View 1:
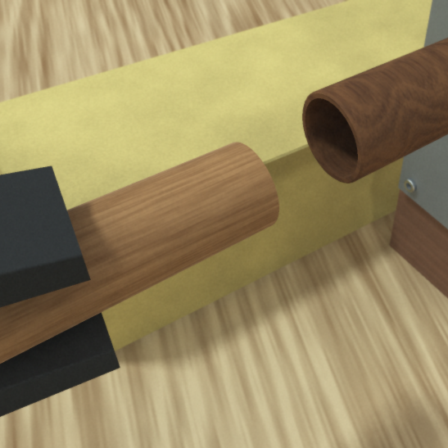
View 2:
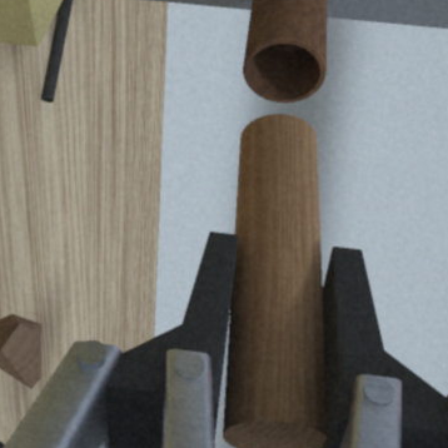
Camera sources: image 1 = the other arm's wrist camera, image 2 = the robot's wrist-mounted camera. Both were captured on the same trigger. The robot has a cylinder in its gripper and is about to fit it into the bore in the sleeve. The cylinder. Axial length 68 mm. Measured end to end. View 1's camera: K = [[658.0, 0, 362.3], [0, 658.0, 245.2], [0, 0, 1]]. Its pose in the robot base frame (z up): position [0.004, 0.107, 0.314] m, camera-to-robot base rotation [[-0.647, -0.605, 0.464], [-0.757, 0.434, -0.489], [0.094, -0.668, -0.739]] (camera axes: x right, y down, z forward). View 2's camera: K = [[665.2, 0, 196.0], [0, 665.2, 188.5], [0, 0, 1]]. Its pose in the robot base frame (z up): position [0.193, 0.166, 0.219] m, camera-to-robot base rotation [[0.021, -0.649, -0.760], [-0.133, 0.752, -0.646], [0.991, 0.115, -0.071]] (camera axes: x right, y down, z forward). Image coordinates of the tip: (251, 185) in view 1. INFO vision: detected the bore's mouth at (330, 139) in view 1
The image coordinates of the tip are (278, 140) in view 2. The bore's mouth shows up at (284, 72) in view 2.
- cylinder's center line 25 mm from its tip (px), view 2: (277, 229)
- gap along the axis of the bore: 21.6 mm
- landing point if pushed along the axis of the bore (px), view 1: (337, 145)
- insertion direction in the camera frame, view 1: [0.76, -0.43, 0.49]
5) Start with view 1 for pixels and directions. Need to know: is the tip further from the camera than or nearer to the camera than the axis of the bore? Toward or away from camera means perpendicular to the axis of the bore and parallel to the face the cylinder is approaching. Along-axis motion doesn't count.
nearer
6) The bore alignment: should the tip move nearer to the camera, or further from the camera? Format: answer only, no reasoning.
further
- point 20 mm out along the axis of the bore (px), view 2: (279, 128)
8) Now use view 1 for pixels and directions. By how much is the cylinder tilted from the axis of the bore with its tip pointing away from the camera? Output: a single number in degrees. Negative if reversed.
4
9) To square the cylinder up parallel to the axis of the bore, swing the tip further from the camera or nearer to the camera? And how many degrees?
4° nearer
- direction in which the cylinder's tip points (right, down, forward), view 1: [0.73, -0.42, 0.54]
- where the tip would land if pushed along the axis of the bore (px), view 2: (282, 80)
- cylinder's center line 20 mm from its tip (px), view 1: (159, 227)
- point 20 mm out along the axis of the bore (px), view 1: (251, 175)
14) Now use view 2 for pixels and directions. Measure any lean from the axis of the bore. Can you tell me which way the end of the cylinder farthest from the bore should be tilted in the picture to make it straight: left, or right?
Left
